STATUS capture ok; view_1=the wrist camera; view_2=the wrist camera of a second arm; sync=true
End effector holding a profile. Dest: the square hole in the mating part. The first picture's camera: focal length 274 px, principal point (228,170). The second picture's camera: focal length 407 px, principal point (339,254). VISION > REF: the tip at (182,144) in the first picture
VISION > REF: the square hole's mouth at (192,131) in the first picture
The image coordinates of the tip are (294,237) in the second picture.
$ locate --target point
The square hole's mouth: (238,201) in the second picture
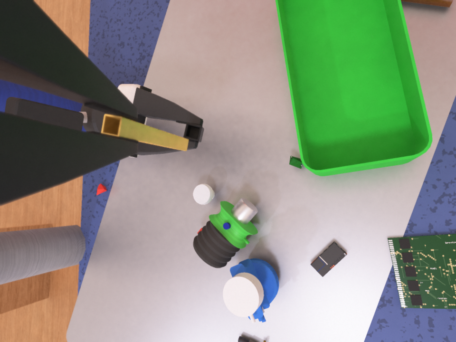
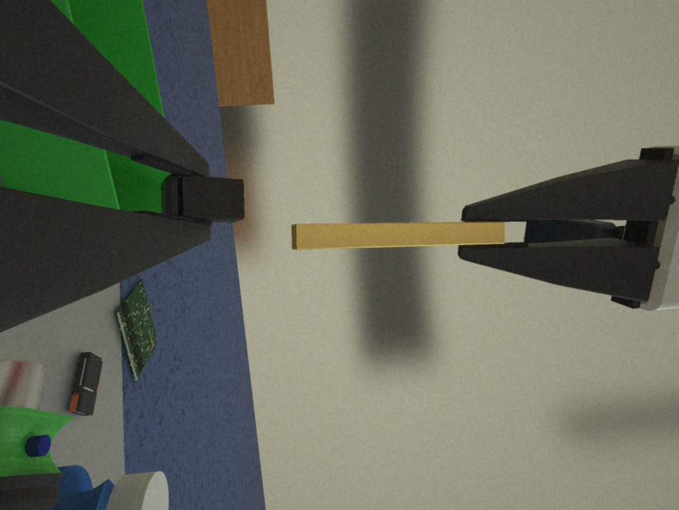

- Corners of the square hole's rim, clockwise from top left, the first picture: (188,124), (199,127), (197,138), (185,135)
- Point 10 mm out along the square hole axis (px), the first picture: (191,130)
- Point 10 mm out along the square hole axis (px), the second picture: (264,203)
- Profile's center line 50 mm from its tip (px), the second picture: (408,234)
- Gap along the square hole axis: 20.6 mm
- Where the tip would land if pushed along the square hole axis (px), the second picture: (242,236)
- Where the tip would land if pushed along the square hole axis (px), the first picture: (185,145)
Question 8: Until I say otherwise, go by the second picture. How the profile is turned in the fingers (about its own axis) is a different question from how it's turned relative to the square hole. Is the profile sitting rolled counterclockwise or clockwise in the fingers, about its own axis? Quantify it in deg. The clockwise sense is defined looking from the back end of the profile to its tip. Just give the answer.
Clockwise, 11°
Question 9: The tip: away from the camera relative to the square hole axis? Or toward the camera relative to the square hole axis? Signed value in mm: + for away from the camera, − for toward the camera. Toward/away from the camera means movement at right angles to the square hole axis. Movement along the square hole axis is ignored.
-4.8
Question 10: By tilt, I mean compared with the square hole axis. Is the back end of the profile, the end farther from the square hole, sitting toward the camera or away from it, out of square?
Toward the camera
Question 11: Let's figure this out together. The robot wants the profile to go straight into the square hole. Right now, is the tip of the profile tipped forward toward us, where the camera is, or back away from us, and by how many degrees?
Back away from us, 13 degrees.
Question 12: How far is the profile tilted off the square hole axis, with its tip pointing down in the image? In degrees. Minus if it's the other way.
2
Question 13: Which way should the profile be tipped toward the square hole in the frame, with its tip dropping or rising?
rising
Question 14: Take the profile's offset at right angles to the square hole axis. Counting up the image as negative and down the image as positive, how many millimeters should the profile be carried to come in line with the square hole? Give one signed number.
-12.9 mm
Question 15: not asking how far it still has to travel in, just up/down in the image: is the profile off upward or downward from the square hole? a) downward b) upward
a
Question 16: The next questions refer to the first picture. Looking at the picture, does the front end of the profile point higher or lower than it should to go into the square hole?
lower
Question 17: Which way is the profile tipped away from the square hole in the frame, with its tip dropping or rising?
dropping
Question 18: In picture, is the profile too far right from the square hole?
No
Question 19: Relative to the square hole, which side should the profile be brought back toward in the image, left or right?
Right
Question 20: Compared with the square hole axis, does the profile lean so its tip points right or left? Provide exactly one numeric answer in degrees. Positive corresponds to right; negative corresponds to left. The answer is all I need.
12
